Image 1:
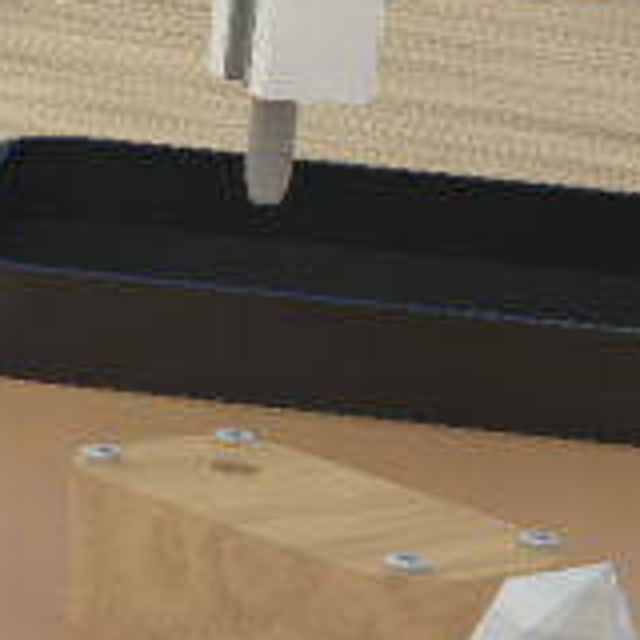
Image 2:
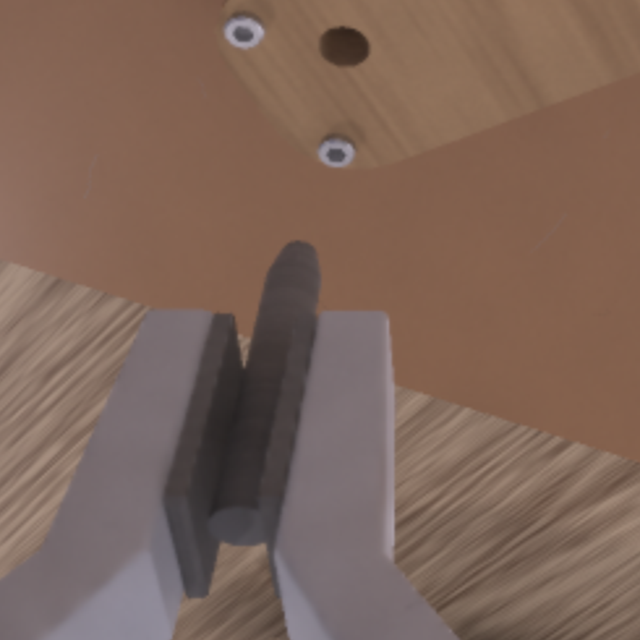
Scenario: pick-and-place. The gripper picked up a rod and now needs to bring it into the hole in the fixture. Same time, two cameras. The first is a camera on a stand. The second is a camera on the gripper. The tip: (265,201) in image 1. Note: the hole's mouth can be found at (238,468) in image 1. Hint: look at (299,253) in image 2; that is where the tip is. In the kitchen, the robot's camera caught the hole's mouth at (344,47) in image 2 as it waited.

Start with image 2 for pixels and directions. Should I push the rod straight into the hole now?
Yes. It's lined up and straight, so slide it straight in.
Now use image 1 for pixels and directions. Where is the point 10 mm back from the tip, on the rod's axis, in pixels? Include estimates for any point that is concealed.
(273,116)
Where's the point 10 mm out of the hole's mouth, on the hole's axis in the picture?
(246,385)
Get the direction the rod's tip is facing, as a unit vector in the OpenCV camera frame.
[-0.08, 0.98, 0.21]
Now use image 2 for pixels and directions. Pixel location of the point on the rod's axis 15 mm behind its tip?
(271,385)
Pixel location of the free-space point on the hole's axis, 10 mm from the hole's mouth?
(331,103)
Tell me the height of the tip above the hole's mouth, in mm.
31.8
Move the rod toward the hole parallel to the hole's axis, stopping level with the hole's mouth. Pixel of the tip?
(344,47)
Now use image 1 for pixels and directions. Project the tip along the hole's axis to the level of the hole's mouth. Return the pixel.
(237,468)
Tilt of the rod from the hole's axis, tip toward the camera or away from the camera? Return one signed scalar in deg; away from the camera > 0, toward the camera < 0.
0
